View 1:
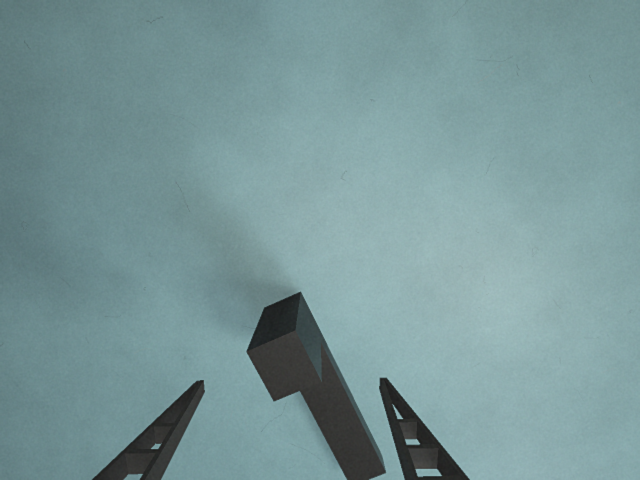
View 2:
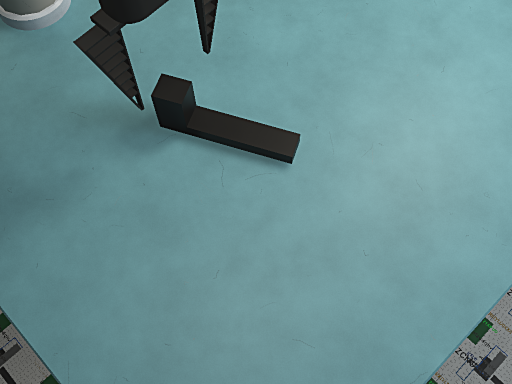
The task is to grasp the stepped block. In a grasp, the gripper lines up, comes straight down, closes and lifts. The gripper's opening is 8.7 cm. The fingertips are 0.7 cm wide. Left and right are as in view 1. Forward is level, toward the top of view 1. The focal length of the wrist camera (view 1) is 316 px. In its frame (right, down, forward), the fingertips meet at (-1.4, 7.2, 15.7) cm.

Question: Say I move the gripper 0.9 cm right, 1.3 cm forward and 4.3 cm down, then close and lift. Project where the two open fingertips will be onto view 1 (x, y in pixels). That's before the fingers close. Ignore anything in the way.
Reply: (240, 322) and (380, 320)

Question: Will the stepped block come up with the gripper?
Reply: Yes
